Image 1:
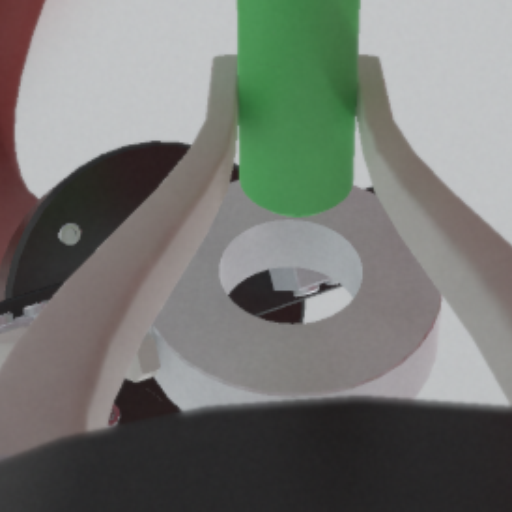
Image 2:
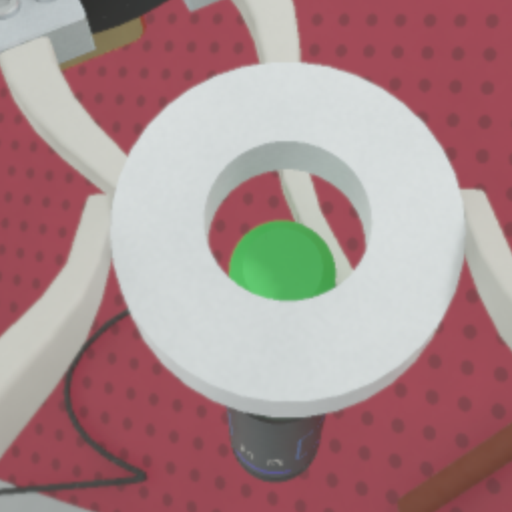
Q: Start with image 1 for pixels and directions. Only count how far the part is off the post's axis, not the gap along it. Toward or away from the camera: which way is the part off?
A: Away from the camera
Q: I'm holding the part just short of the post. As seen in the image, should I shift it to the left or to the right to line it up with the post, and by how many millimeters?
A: To the right, 0.7 mm
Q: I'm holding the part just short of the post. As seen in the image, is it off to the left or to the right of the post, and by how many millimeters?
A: To the left, 0.7 mm
